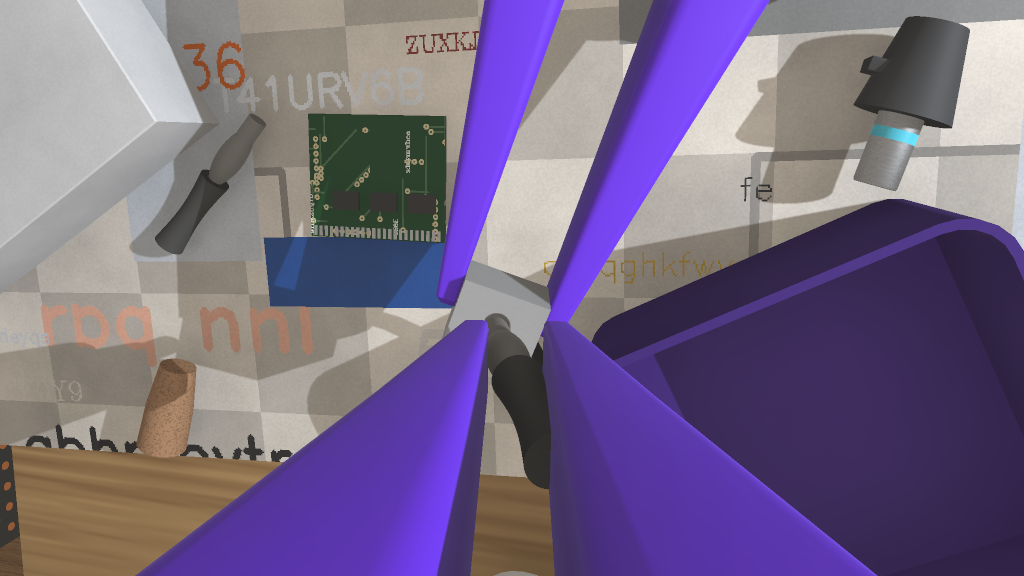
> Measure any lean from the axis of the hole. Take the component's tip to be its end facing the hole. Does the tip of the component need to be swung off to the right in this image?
Yes.

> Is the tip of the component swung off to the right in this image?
No.

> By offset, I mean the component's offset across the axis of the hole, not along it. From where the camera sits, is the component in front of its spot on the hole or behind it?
in front
